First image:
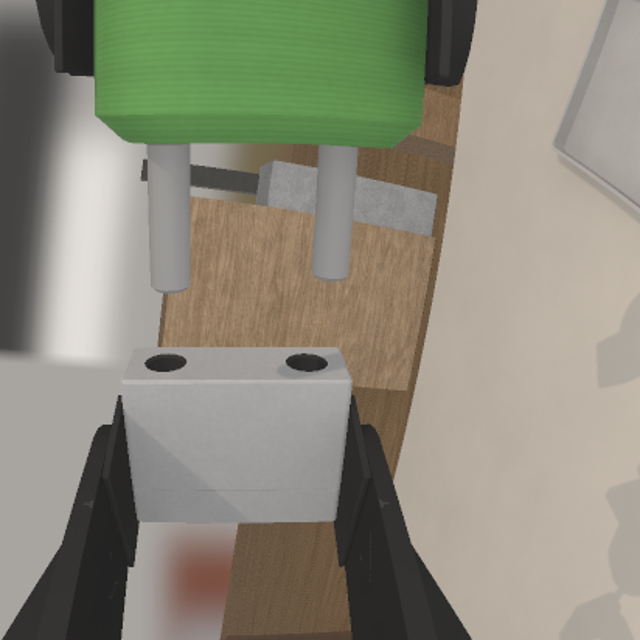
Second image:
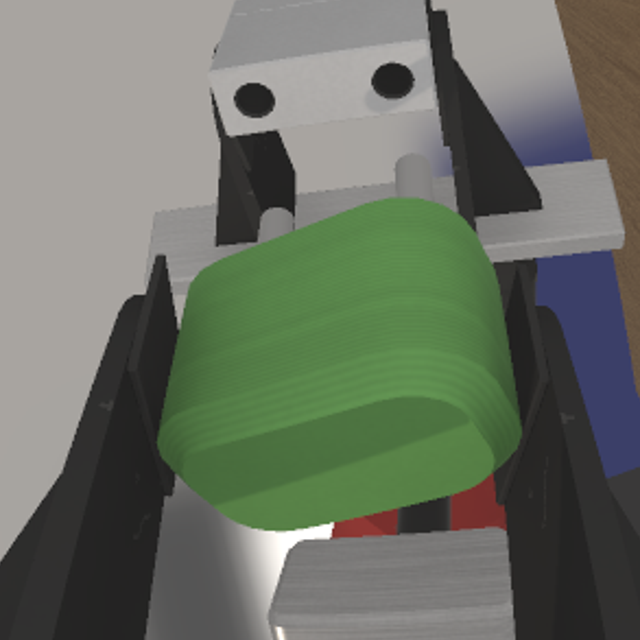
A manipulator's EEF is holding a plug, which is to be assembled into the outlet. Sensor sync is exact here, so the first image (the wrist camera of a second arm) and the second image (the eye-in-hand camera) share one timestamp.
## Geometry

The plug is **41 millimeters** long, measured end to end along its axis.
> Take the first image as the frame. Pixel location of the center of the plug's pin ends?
(253, 282)

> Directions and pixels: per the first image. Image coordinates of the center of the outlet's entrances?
(236, 362)

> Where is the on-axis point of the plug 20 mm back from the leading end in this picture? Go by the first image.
(258, 103)

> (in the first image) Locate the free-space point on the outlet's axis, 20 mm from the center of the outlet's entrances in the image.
(236, 214)

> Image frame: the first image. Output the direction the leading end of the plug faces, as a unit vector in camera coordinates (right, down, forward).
[-0.02, 0.88, 0.48]

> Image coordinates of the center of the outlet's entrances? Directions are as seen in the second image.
(322, 90)

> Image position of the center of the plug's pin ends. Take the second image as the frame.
(343, 192)

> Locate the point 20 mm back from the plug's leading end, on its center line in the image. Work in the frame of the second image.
(340, 308)

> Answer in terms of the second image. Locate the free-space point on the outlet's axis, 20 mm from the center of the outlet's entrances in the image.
(312, 180)

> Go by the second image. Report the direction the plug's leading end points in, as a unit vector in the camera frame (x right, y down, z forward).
[0.02, -0.67, 0.74]

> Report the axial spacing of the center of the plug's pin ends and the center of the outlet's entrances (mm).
14

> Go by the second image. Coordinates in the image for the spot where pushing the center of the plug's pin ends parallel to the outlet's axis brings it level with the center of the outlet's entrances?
(346, 132)

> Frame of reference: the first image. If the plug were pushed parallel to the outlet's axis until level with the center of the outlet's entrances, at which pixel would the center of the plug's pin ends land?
(252, 387)

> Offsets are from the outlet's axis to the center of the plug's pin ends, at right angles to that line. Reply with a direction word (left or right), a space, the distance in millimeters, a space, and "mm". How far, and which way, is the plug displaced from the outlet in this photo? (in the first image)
right 2 mm

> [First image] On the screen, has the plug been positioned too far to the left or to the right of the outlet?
It has been positioned too far to the right.

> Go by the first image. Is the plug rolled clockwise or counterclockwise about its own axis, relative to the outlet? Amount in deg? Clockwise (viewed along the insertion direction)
16.8° counterclockwise

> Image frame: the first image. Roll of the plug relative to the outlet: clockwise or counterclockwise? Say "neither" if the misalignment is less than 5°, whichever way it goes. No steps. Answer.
counterclockwise

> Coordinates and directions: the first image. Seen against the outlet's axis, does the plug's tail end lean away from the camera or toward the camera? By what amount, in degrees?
0.4° toward

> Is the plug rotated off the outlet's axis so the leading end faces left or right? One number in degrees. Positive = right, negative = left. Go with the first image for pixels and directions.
-1.1

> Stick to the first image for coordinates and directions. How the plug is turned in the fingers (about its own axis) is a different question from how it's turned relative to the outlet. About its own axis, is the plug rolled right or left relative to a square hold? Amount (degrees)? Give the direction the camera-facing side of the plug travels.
28.4° right

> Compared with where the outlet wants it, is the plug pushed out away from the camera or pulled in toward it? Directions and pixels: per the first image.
Pulled in

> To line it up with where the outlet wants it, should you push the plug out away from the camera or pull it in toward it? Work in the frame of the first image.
Push out

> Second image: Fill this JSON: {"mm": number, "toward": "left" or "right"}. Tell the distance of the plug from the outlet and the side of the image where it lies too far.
{"mm": 4, "toward": "right"}

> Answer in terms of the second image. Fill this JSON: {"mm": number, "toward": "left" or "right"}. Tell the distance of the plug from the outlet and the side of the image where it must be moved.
{"mm": 4, "toward": "left"}
